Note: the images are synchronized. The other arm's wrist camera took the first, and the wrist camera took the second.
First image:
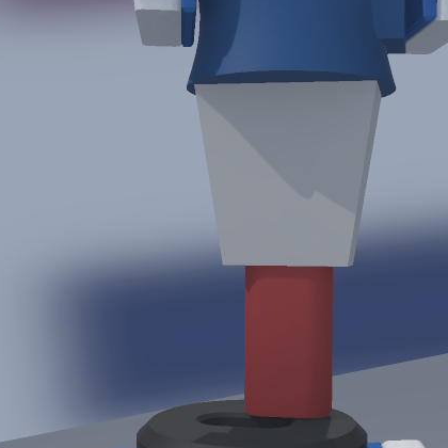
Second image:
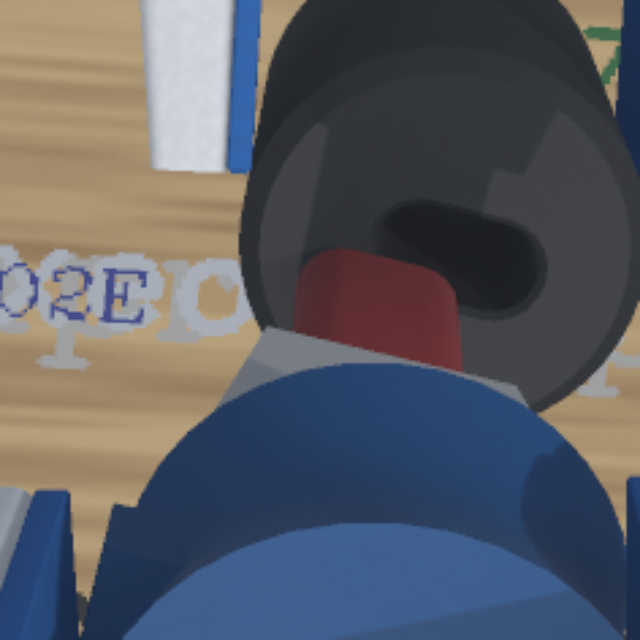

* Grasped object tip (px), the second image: (376, 296)
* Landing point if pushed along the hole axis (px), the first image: (287, 414)
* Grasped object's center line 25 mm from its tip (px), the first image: (289, 231)
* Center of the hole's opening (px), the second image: (456, 260)
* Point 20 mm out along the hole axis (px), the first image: (246, 270)
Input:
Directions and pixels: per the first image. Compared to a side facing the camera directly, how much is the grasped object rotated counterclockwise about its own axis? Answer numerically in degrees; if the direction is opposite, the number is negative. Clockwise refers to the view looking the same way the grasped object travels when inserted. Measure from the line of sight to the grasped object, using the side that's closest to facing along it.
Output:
-9
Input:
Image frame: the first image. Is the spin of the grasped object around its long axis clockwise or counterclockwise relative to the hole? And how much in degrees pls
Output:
1° counterclockwise
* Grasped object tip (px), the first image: (287, 413)
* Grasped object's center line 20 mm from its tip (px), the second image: (376, 409)
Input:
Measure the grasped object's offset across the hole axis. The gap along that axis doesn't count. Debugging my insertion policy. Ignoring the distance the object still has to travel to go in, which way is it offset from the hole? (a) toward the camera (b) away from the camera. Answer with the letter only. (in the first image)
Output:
b
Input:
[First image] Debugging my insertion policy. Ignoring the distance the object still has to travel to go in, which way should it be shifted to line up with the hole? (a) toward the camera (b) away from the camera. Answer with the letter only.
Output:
a
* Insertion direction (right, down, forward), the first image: [-0.01, 1.00, 0.07]
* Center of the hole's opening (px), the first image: (245, 419)
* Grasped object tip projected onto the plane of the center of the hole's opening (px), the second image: (376, 295)
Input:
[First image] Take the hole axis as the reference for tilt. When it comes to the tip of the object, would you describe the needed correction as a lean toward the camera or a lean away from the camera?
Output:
Away
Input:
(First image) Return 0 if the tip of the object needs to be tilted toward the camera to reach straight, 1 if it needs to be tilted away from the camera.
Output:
1
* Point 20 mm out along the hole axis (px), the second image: (467, 360)
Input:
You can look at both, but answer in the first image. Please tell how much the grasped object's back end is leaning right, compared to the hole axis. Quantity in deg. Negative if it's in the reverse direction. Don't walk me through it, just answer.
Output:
0
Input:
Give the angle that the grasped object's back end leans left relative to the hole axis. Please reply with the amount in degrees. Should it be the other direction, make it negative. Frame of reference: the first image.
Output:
0
